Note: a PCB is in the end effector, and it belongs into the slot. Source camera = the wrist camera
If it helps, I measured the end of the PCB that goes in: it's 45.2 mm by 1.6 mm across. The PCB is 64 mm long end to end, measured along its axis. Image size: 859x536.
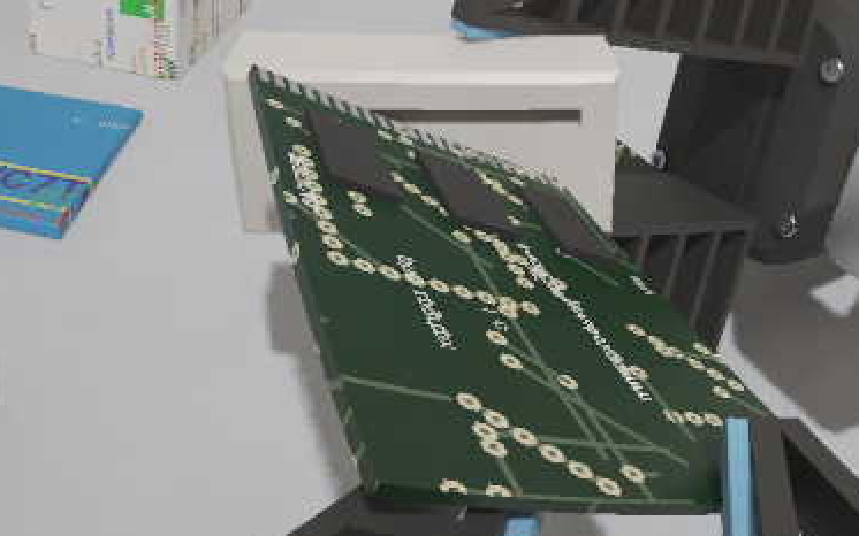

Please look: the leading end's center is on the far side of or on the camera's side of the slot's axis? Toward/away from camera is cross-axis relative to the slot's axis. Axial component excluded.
camera's side
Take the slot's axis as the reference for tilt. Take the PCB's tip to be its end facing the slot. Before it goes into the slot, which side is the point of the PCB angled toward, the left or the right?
It's angled toward the left.
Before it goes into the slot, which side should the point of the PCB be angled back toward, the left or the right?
It should be angled back toward the right.
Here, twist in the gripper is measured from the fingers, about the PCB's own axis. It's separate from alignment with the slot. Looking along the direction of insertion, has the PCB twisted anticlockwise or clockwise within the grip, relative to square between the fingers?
clockwise
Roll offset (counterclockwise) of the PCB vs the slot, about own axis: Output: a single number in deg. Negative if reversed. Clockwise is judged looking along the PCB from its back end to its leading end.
-29
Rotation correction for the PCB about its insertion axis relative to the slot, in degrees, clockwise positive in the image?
-29
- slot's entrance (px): (417,119)
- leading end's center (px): (413,133)
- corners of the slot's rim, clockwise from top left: (254,106), (581,109), (581,127), (256,124)
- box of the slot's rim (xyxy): [254, 106, 581, 127]
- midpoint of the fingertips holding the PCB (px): (639,434)
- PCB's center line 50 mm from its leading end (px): (579,393)
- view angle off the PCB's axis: 30 deg
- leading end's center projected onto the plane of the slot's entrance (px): (416,93)
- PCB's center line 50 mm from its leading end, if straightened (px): (399,412)
